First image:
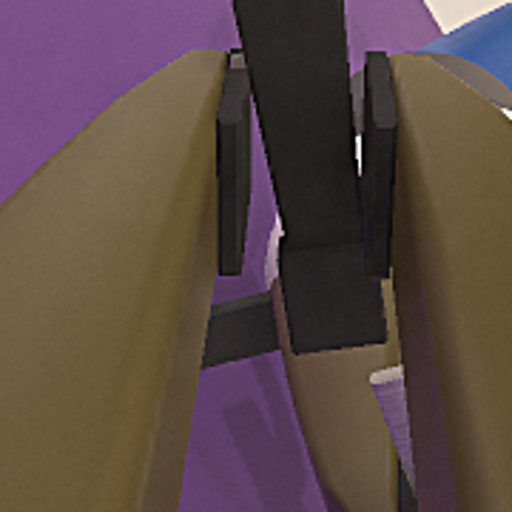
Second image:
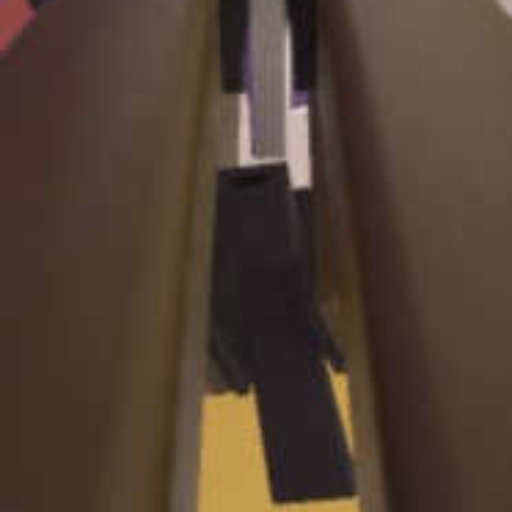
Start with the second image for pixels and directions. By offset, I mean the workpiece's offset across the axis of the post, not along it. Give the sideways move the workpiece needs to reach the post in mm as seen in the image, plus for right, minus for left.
+3.1 mm
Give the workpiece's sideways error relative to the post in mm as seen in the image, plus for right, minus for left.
-3.1 mm
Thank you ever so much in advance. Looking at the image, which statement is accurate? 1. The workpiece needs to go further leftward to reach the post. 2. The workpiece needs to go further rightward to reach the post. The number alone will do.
2
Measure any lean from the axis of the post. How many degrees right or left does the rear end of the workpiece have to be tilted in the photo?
8° left.
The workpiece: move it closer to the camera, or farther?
Closer
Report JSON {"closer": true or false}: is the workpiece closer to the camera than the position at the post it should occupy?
{"closer": false}
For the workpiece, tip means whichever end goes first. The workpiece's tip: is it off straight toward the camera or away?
Away, by 16°.
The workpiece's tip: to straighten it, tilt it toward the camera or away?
Toward, by 16°.
